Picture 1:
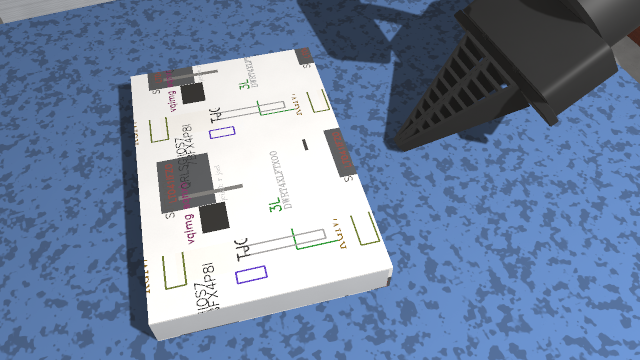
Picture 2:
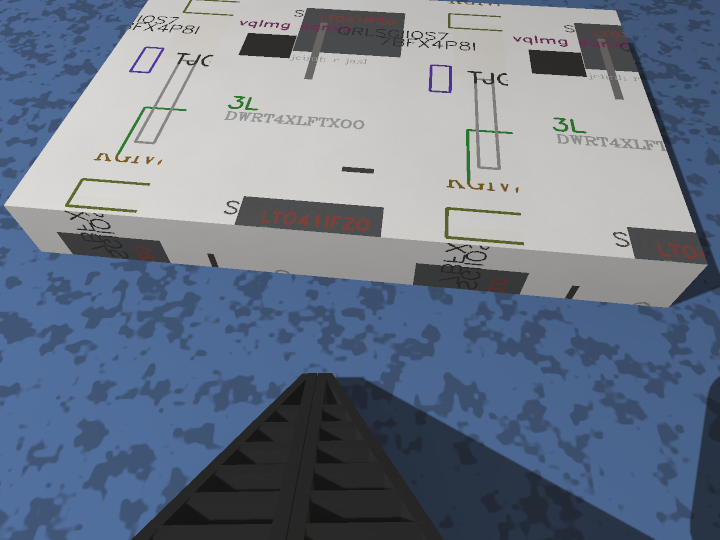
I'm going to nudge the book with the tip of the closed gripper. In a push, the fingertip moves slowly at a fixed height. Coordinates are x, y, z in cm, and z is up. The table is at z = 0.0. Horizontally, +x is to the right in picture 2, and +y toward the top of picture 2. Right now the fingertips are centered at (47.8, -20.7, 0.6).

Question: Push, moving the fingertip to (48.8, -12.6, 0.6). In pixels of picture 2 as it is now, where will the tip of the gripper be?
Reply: (360, 170)

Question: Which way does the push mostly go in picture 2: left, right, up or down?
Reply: up

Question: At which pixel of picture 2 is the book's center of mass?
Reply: (364, 115)

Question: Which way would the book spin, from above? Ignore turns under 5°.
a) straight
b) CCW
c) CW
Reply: a
